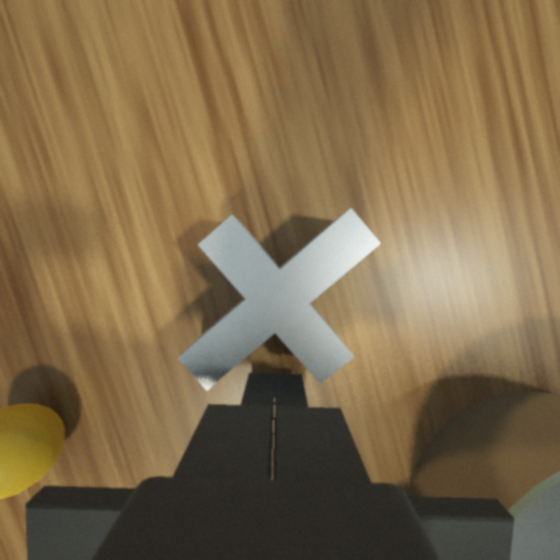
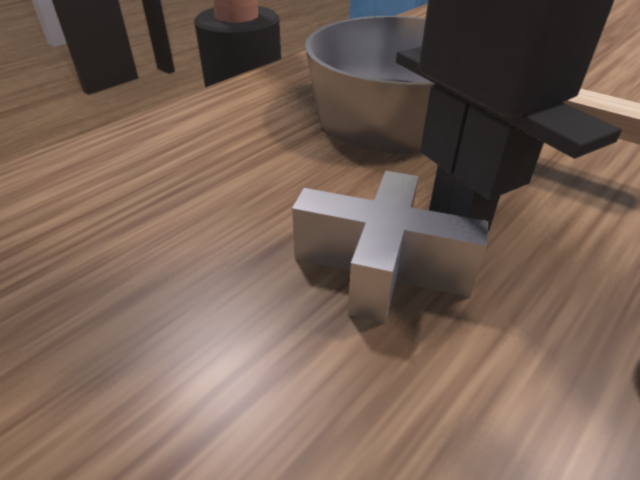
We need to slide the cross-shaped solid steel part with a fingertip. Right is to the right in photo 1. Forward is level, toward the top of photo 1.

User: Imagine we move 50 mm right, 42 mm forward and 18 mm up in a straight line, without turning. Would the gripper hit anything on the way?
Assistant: Yes.
